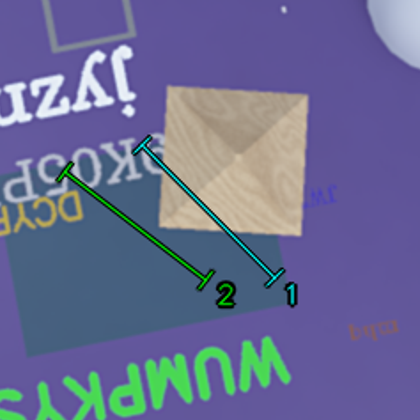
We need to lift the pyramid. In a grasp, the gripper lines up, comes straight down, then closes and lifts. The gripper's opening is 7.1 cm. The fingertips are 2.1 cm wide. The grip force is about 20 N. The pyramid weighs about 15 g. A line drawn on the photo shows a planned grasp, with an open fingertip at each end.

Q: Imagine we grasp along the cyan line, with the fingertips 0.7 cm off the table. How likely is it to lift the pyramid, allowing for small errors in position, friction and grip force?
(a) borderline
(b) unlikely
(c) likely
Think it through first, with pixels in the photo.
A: Open fingertips: [142, 145] and [274, 277]
Way in: clear.
The fingers overlap it by 1.0 cm from their tips.
They meet a corner or a slope.
That's too steep for friction to hold.
Answer: b
